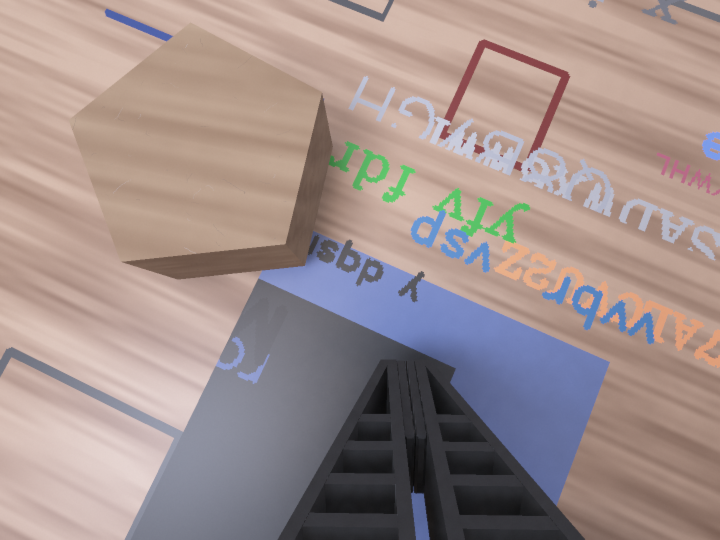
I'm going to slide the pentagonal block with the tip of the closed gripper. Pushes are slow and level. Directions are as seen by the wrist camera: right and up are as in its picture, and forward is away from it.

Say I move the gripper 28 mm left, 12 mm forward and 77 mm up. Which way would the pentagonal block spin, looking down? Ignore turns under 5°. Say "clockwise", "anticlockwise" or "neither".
anticlockwise

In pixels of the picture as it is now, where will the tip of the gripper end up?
(290, 76)

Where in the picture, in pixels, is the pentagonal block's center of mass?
(218, 169)
